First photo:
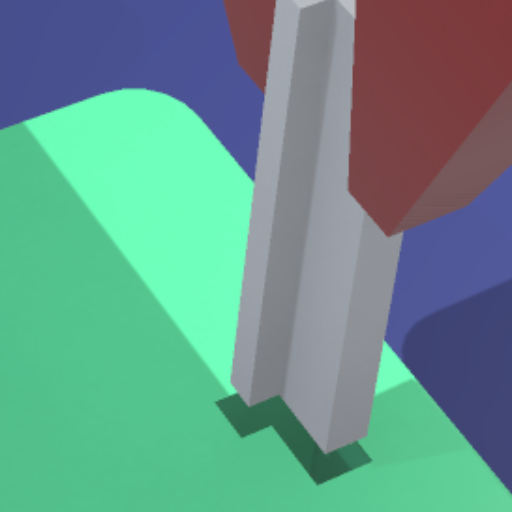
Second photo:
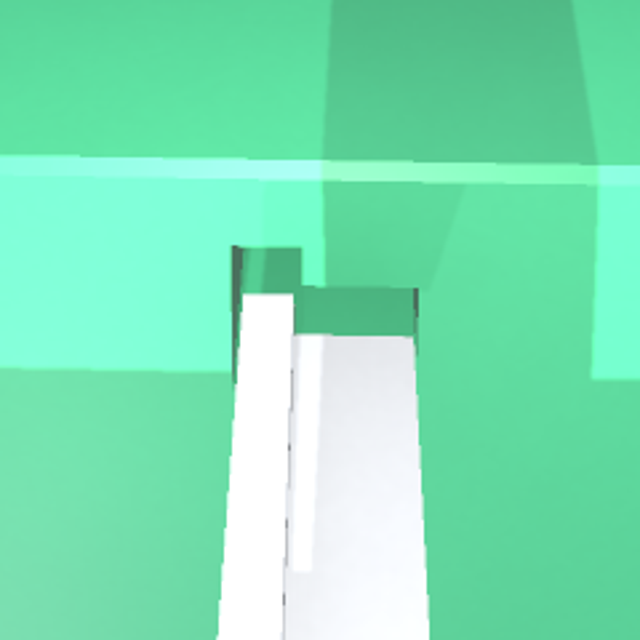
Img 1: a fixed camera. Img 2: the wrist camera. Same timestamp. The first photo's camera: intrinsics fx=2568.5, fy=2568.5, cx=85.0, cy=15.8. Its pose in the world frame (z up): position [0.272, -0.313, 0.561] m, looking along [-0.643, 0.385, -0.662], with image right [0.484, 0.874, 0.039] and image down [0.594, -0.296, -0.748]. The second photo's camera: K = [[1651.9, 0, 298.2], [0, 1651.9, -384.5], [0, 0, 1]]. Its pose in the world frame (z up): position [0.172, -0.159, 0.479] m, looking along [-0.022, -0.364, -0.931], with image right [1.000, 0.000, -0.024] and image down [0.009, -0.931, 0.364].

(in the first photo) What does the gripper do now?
It's lined up and straight, so guide it straight in.
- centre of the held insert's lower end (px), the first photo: (312, 402)
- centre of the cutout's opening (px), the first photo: (307, 425)
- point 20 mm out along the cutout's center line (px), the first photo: (334, 247)
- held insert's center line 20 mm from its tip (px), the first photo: (341, 221)
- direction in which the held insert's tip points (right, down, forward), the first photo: [-0.04, 0.75, 0.66]
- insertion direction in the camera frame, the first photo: [-0.04, 0.75, 0.66]
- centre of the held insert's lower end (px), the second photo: (328, 361)
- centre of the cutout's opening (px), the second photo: (324, 321)
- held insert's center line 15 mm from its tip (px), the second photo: (326, 613)
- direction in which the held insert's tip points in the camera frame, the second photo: [0.02, -0.36, 0.93]
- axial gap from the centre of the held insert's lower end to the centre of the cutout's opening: 2.9 mm
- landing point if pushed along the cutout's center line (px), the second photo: (328, 321)
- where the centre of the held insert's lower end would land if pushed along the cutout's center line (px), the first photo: (309, 427)

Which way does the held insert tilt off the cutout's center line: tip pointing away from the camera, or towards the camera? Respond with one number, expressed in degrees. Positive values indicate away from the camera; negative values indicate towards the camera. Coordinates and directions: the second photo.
0

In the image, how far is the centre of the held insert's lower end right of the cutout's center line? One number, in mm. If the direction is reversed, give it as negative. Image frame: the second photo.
+0.2
